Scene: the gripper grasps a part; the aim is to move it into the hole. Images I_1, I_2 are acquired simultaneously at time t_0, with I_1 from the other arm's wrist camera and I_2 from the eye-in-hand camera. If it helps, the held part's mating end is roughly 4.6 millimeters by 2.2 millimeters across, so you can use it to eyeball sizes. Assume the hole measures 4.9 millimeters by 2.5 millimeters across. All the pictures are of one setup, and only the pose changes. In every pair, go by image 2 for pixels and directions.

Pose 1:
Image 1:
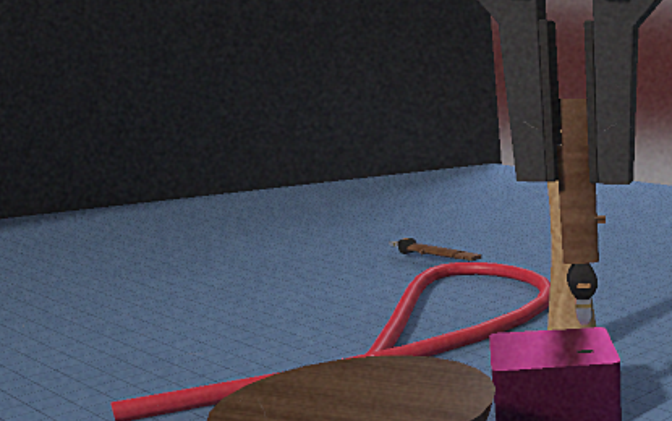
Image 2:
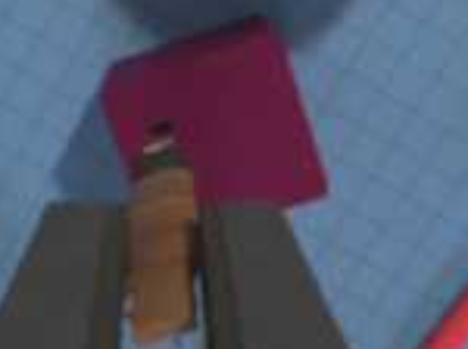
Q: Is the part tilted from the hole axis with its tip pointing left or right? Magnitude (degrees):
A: 1° left

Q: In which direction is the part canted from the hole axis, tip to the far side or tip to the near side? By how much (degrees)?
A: 0°

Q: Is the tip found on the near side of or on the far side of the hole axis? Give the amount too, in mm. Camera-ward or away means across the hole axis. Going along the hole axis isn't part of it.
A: 0.1 mm to the far side
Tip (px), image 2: x=160, y=145

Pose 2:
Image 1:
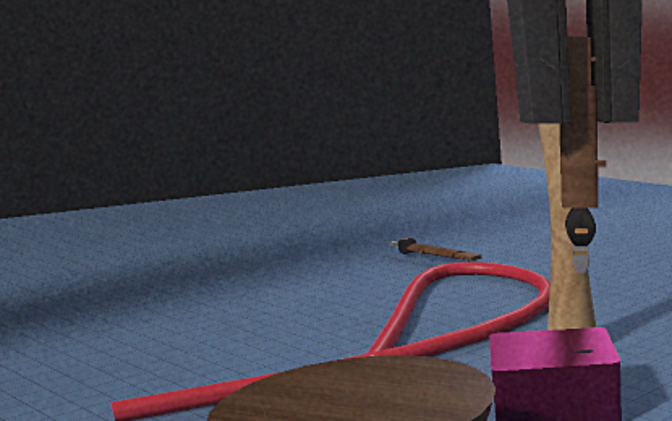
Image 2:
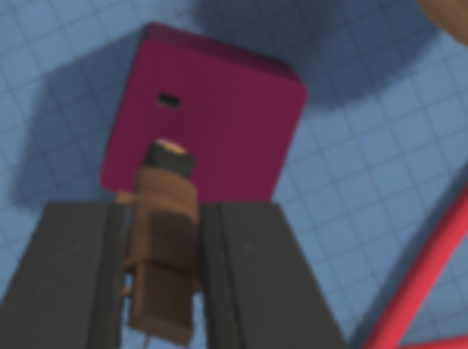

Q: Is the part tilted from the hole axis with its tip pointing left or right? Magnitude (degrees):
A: 1° right

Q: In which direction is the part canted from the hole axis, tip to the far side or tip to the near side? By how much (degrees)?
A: 0°

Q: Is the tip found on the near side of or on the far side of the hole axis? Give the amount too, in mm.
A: 1.8 mm to the far side
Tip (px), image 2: x=167, y=145

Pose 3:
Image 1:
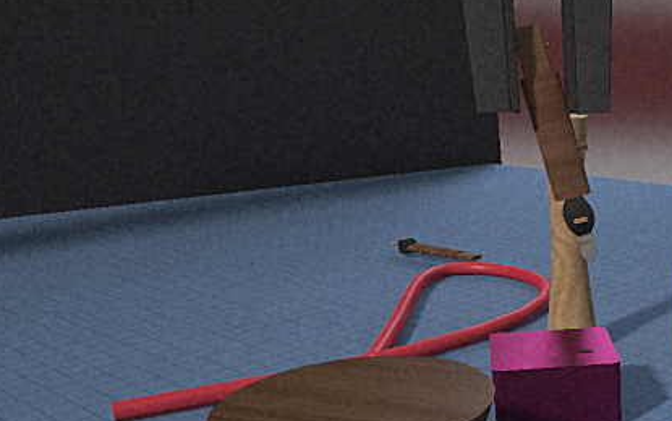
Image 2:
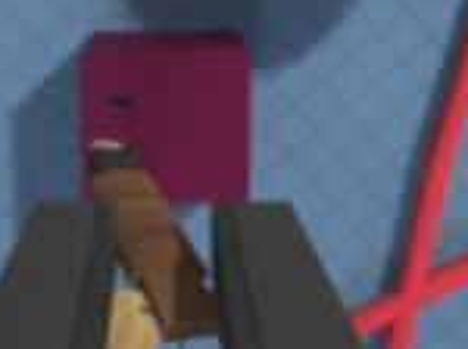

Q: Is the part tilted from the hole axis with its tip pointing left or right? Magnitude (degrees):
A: 13° left
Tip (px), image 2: x=99, y=143

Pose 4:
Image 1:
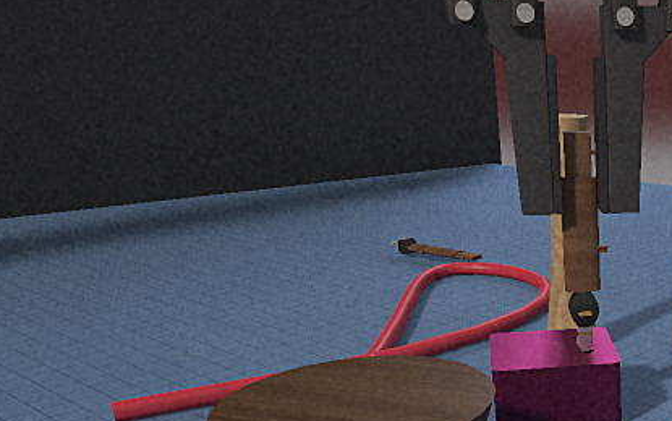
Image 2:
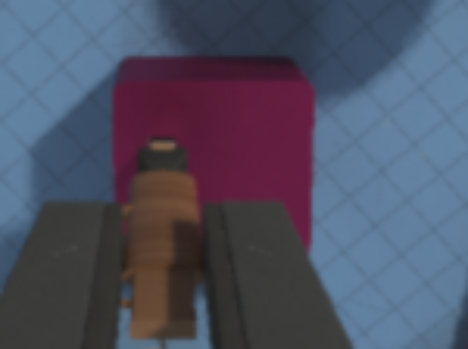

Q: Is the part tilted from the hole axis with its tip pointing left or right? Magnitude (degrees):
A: 0°

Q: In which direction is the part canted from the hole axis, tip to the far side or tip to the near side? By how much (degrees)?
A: 0°

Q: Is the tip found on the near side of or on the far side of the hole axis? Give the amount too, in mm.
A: 0.0 mm
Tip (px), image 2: x=162, y=144

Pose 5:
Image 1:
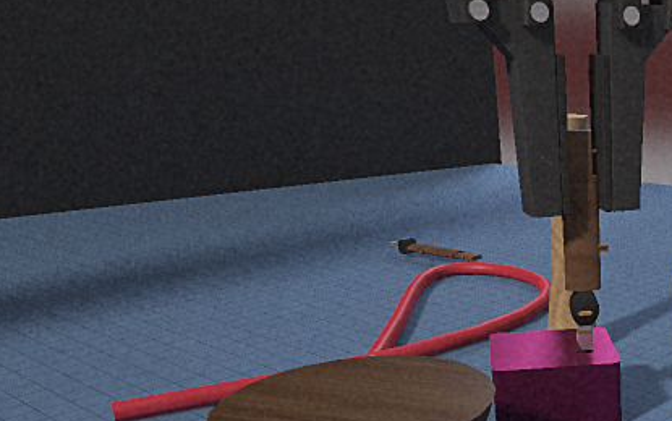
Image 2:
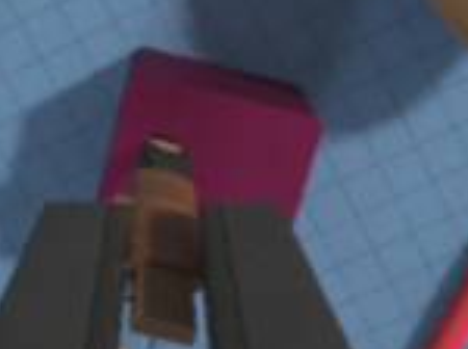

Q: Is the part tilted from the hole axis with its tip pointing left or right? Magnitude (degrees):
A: 0°

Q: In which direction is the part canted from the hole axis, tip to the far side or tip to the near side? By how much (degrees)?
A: 2° to the far side

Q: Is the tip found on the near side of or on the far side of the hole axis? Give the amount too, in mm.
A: 0.0 mm
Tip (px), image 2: x=162, y=144

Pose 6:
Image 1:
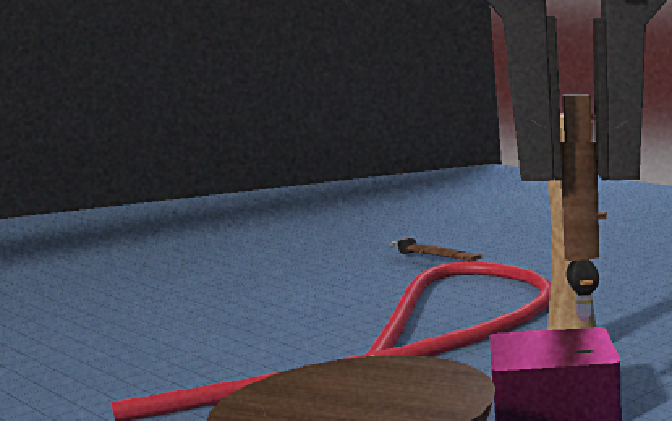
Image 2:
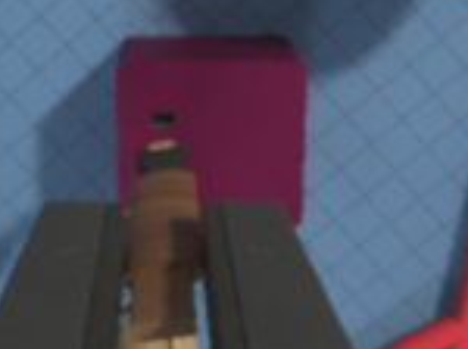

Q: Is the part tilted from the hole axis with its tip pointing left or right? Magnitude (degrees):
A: 0°

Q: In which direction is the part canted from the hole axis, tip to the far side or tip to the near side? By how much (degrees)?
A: 2° to the far side

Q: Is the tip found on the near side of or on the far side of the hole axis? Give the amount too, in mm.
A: 1.6 mm to the far side
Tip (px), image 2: x=162, y=144
